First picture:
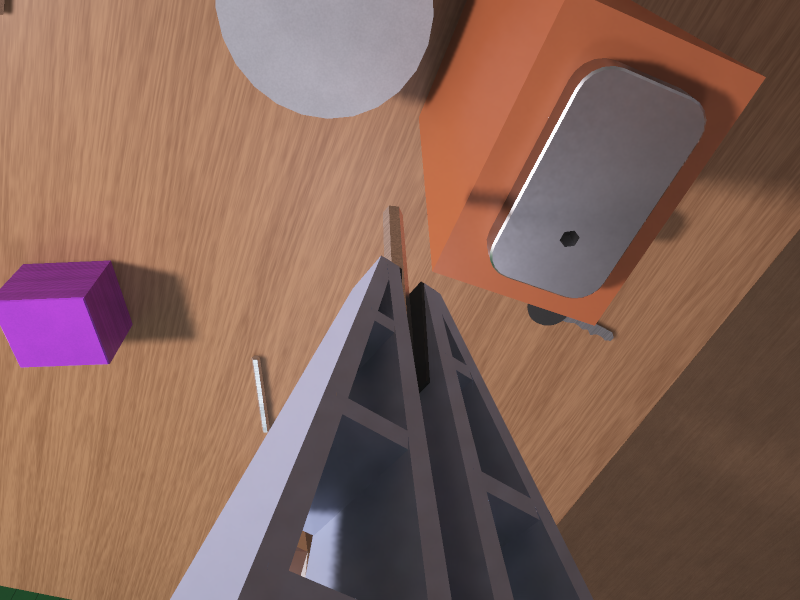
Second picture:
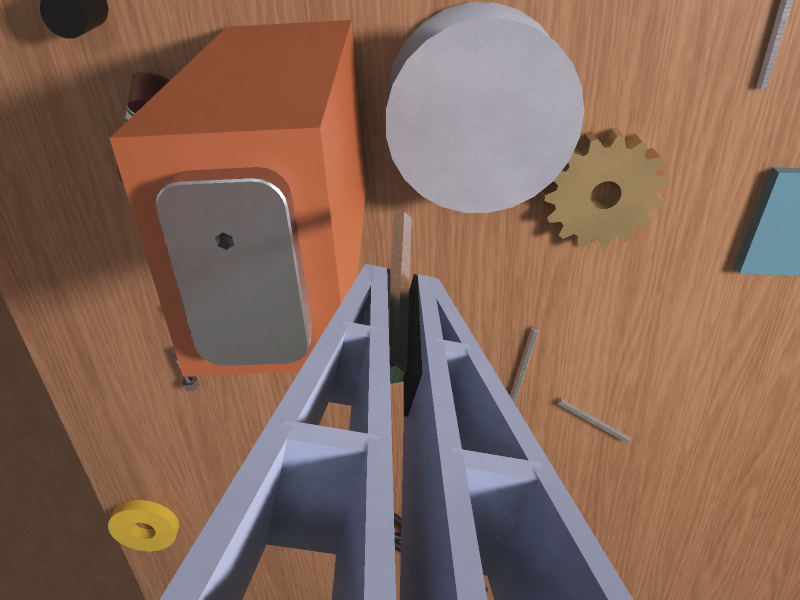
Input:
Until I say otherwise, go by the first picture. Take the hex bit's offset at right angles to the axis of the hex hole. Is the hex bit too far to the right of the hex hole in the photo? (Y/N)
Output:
N
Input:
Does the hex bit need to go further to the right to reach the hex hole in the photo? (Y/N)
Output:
Y
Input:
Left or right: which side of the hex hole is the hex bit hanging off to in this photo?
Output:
left
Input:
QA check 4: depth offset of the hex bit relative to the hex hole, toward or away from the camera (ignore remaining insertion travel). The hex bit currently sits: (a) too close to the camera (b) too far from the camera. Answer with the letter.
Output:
a
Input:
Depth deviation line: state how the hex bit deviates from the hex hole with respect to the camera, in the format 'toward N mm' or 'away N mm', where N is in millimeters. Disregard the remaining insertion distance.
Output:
toward 21 mm
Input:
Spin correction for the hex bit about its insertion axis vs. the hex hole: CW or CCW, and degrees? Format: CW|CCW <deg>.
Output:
CCW 16.1
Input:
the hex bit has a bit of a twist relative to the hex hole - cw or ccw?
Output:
cw
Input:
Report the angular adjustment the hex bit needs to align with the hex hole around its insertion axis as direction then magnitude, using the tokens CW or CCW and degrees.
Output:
CCW 16.1
